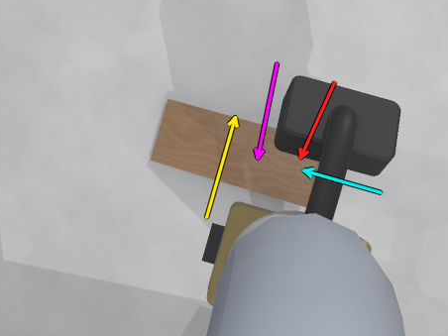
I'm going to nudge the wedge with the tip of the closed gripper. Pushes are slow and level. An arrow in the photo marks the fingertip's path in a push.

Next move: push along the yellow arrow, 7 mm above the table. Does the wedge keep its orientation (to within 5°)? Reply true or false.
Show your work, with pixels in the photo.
The push goes from [206, 217] to [235, 117].
In the photo, it goes mostly up.
The center of mass is at [257, 157].
The push's line passes left of the center of mass.
Pushing up, left of the center of mass, turns it clockwise.
Answer: false
